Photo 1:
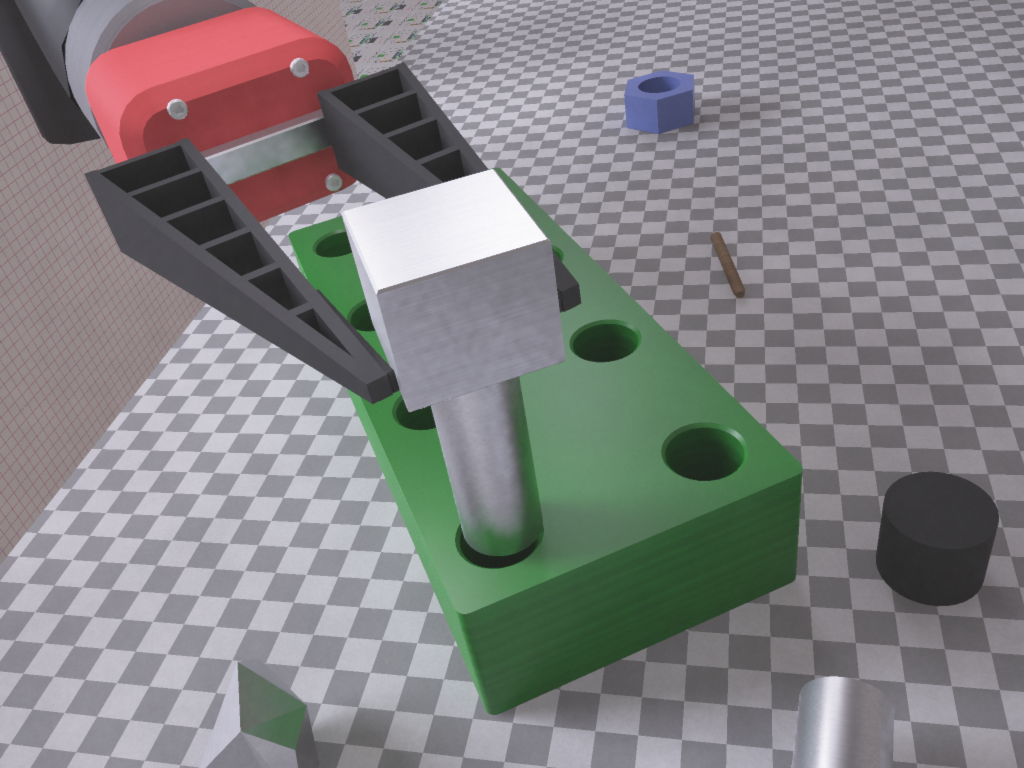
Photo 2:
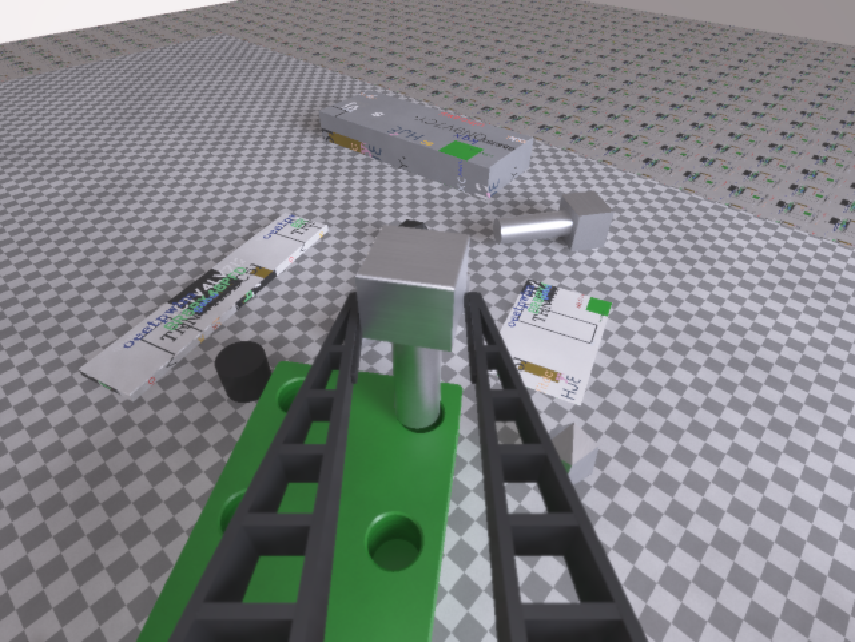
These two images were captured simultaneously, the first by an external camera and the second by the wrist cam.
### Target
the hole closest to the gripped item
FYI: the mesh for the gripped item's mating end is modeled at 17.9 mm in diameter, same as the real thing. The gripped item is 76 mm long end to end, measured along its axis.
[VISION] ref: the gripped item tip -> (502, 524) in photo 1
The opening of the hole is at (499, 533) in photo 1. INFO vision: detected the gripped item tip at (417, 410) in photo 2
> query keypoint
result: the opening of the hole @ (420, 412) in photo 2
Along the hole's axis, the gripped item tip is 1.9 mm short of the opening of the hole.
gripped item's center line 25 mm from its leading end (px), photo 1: (485, 442)
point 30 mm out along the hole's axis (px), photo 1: (475, 432)
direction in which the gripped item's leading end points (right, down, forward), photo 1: [0.13, 0.76, 0.64]
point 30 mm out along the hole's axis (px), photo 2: (420, 363)
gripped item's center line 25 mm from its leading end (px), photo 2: (416, 367)
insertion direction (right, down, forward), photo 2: [0.00, 0.73, 0.68]
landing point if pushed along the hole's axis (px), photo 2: (417, 412)
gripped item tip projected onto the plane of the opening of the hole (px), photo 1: (504, 530)
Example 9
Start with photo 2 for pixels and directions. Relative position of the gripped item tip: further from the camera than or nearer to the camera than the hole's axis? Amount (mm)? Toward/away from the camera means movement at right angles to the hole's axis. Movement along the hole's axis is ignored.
0 mm
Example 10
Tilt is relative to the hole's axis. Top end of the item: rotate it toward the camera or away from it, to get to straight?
Toward
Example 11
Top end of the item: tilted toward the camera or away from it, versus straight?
Away
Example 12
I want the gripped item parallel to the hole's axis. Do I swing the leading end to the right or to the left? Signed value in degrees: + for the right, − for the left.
0
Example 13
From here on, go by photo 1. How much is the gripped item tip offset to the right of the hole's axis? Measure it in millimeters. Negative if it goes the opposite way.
1
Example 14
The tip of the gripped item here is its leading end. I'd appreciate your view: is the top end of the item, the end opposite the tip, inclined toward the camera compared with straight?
Yes
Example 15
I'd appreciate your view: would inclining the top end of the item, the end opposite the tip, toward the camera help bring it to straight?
No
